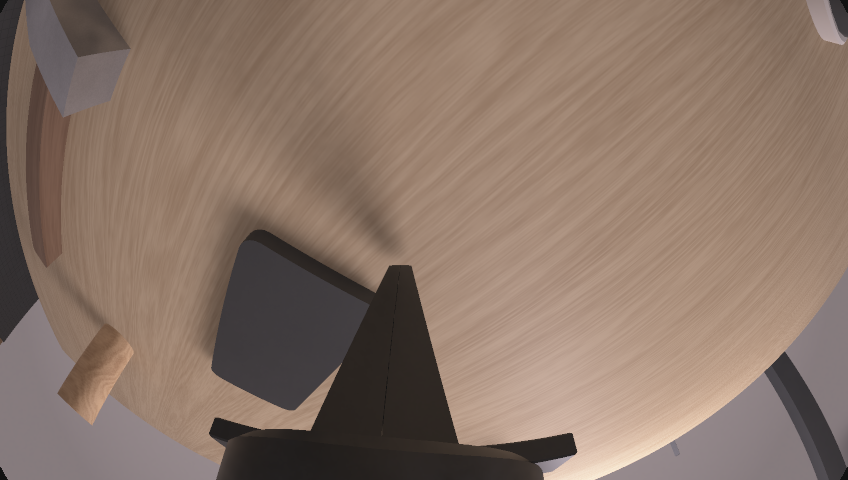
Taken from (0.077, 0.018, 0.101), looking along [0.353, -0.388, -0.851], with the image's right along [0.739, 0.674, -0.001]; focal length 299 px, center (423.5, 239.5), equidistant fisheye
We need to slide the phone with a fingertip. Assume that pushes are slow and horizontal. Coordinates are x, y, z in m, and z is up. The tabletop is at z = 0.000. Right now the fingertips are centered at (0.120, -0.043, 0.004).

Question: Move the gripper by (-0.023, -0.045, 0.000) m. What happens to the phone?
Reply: It slides, and turns counterclockwise by about 10° (seen from above).

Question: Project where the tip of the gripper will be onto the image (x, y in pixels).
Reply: (302, 297)

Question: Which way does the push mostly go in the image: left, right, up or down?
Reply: left

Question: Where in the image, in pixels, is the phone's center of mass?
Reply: (274, 348)

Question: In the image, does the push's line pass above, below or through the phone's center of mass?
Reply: Above it
